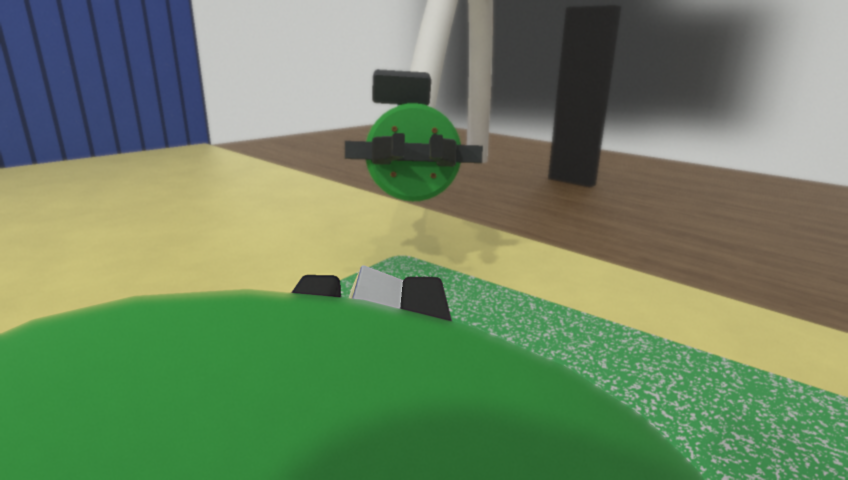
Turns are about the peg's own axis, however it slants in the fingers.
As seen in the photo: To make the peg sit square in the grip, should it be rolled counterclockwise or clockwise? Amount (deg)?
22.1° counterclockwise
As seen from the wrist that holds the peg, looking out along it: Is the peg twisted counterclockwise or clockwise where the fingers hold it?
clockwise
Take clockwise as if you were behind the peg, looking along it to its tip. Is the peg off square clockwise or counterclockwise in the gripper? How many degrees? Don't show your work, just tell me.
22.1° clockwise
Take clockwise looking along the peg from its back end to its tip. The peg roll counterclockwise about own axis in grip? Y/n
no
